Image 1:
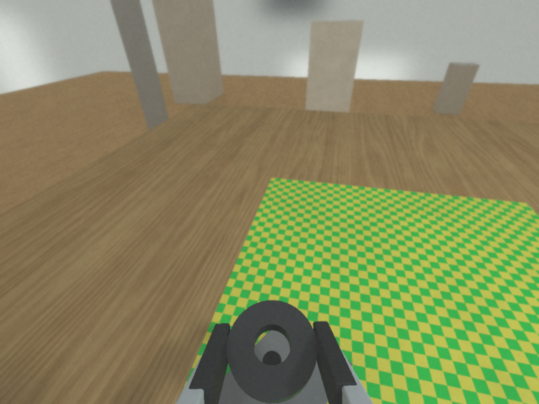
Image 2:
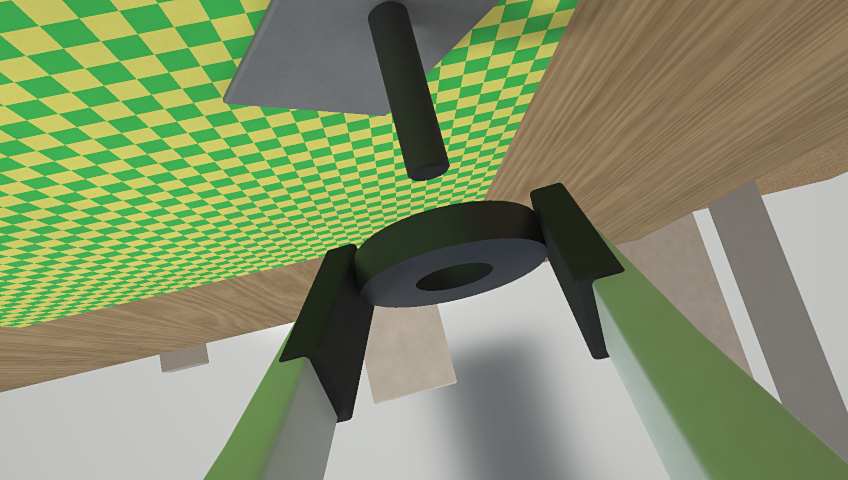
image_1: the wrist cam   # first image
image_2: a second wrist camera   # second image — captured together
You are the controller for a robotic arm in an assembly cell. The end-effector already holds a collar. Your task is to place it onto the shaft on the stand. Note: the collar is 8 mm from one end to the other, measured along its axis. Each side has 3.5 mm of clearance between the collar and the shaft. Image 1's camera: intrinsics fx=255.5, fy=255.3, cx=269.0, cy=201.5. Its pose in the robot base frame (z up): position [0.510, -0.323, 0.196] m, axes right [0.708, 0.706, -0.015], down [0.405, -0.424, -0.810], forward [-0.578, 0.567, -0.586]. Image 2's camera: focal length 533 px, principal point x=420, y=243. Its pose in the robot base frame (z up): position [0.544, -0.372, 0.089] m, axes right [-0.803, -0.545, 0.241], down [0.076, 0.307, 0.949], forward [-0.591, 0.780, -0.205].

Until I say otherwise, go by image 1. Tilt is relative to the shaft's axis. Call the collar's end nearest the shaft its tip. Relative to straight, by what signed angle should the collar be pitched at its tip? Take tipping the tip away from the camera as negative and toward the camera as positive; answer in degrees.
+9°

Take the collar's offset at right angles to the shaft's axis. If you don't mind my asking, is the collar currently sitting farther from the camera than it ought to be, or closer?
closer

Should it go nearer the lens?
No
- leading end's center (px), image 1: x=272, y=349
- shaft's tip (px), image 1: x=272, y=360
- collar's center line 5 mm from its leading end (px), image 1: x=272, y=346
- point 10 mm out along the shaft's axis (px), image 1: x=271, y=351
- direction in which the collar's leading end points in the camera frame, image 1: [0.01, 0.71, 0.70]
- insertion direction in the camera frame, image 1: [0.02, 0.81, 0.59]
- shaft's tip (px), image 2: x=429, y=173
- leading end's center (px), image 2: x=446, y=243
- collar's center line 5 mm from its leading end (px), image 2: x=451, y=263
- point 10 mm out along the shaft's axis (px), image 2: x=440, y=213
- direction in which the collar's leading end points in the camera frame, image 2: [-0.21, -0.91, 0.35]
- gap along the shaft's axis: 17.8 mm
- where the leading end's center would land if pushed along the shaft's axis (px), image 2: x=426, y=170
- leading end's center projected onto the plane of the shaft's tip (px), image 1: x=272, y=365
